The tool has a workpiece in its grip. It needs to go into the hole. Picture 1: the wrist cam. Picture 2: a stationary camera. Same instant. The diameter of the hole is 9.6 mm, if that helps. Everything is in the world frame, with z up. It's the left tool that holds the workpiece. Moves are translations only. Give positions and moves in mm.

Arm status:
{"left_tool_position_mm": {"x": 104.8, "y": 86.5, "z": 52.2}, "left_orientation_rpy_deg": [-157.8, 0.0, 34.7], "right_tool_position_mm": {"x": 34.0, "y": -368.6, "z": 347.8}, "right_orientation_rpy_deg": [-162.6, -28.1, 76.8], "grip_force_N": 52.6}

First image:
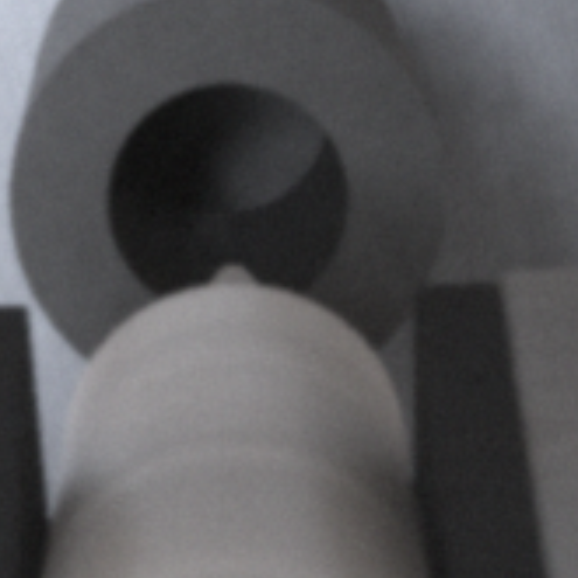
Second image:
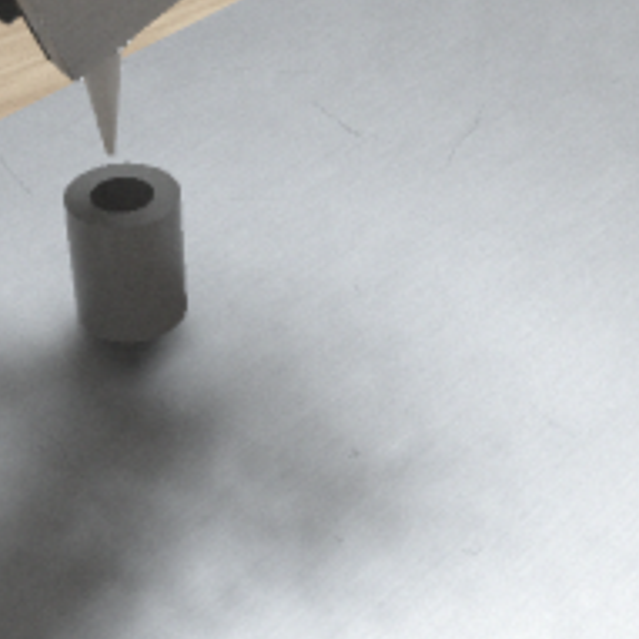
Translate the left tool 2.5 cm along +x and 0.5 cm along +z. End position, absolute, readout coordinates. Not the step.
{"x": 129.8, "y": 86.5, "z": 57.2}
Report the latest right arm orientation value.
[-162.6, -28.1, 76.8]
